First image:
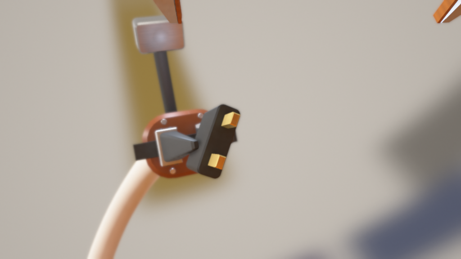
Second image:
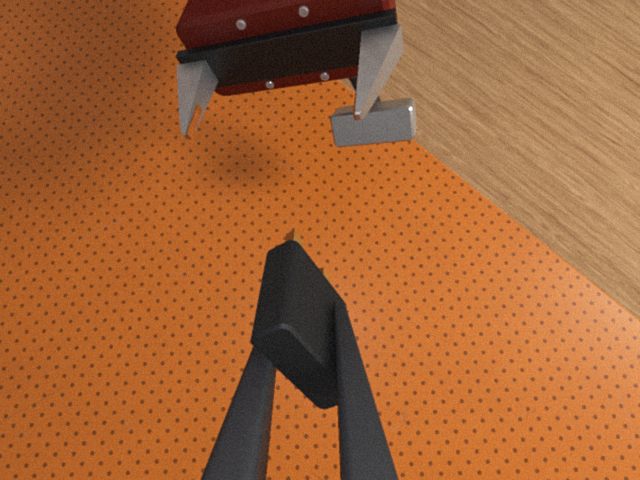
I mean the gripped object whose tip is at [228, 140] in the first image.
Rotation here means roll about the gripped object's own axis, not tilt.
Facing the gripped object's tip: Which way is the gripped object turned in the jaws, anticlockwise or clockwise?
Clockwise

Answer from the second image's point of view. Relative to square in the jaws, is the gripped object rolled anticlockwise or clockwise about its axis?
Anticlockwise

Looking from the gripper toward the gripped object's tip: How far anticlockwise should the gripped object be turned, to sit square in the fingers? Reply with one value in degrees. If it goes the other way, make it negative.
-30

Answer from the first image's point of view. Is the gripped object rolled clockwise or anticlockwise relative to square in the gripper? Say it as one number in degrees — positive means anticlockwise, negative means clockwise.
-30
